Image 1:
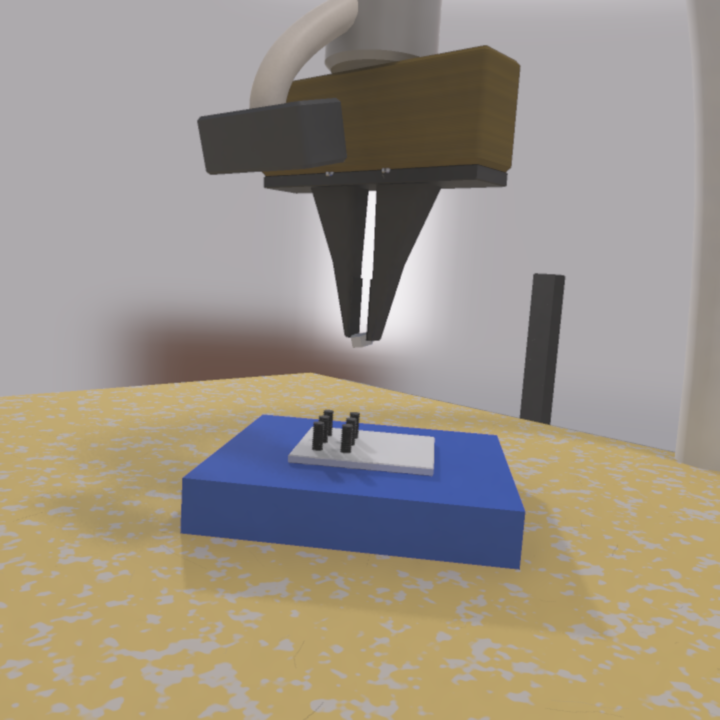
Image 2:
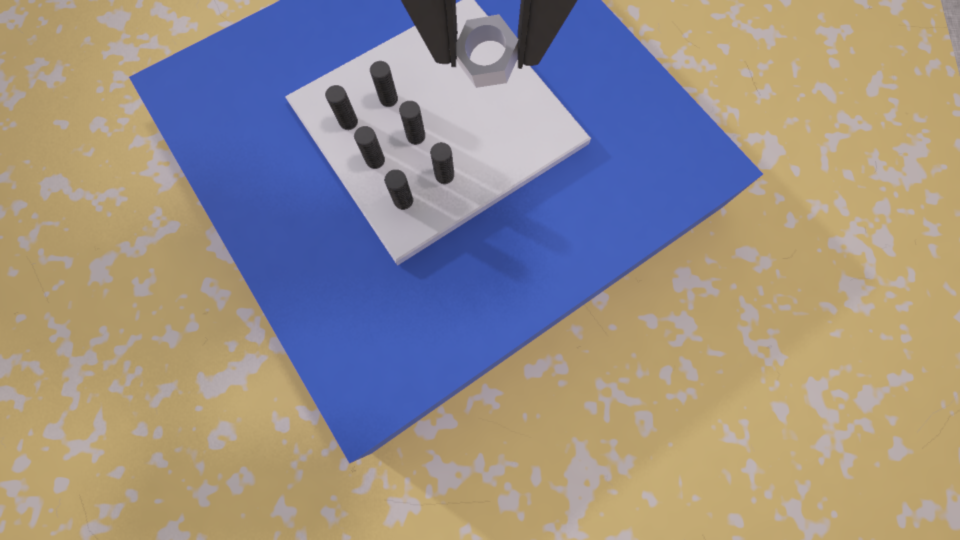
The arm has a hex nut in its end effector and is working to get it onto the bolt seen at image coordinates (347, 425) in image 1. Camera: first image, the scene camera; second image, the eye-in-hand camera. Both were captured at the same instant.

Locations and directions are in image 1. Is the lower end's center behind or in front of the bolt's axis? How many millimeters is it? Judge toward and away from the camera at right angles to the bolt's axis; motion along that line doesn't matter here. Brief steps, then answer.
Image 1: lower end at [363, 345], bolt at [347, 425]
Image 2: lower end at [489, 59], bolt at [440, 151]
Let g be the gap along the axis, d the offset away from image 1's camera, and s the offset to the right in image 1
s ≈ 5.1 mm
In image 1 it looks 38.1 mm out along the axis: 0.98 g + 0.22 d = 38.1
In image 2 it looks 14.4 mm out along the axis: 0.51 g + 0.73 d + 0.45 s = 14.4
Solving: g = 41.7 mm, d = -12.5 mm
Answer: In front, 12.5 mm
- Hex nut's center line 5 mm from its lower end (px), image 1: [361, 334]
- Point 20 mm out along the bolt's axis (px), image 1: [349, 385]
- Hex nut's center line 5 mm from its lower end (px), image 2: [485, 45]
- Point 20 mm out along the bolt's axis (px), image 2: [433, 105]
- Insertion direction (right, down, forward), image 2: [-0.01, 0.27, 0.96]
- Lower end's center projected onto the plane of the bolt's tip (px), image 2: [486, 172]
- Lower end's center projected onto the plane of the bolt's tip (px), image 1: [357, 431]
